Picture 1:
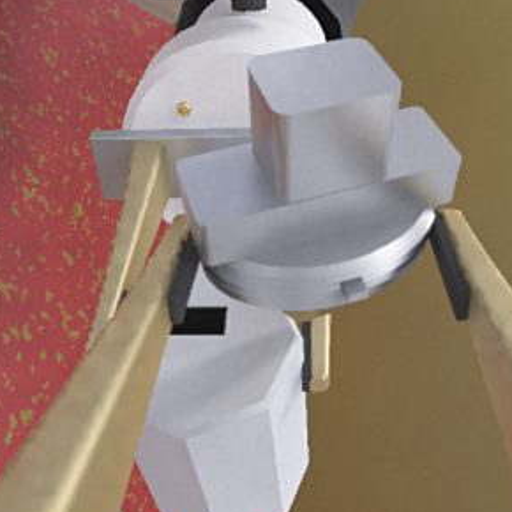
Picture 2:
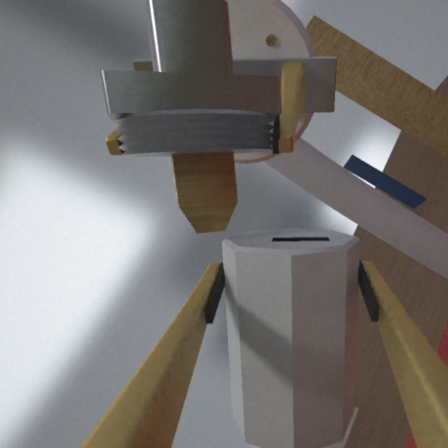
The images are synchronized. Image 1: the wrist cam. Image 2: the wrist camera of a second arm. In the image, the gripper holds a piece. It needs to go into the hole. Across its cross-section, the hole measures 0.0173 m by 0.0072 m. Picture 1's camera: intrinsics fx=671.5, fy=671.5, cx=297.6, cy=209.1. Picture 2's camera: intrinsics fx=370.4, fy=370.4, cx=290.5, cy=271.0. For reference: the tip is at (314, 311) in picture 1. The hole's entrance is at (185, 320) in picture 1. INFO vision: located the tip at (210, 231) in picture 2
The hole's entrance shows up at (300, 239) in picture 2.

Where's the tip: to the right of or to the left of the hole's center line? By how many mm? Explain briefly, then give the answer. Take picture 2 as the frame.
Tip at (210, 231), hole at (300, 239)
Gap along the axis ≈ 2.8 mm
Pushed straight in, it lands at (211, 240)
Its miss has a component of 89.6 px left
Scale that way ≈ 3.3 px/mm
Offset = 89.6 / 3.3 = 27.2 mm
So: 27.2 mm left

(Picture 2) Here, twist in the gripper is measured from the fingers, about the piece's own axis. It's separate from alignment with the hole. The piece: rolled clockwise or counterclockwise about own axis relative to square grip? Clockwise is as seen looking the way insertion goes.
counterclockwise

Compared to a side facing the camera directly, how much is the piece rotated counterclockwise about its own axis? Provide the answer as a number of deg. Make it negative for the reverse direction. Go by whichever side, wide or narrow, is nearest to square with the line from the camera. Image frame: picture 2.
8

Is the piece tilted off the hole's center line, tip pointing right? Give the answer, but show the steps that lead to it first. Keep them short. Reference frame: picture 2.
Tip at (210, 231)
50 mm back along its center line: (190, 44)
If it were straight, that would be at (197, 45)
The difference has a component of 7.2 px left
At about 3.82 px/mm, that's 7.2 / 3.82 = 1.9 mm
Its rear end leans asin(1.9 / 50) = 2° that way, so its tip points right
So: yes

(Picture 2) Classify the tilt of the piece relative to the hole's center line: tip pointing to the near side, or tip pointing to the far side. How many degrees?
1° to the far side

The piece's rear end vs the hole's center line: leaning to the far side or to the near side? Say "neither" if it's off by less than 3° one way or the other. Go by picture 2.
neither

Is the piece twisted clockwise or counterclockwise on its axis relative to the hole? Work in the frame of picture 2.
counterclockwise

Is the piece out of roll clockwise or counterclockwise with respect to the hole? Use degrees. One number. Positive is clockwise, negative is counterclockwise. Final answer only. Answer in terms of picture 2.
-21
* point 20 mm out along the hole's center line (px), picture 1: (169, 260)
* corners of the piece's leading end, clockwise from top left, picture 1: (292, 310), (329, 299), (336, 312), (298, 323)
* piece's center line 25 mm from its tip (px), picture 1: (317, 228)
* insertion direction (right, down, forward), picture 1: [0.03, 0.69, 0.72]
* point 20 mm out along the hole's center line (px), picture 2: (300, 171)
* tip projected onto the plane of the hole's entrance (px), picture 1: (314, 319)
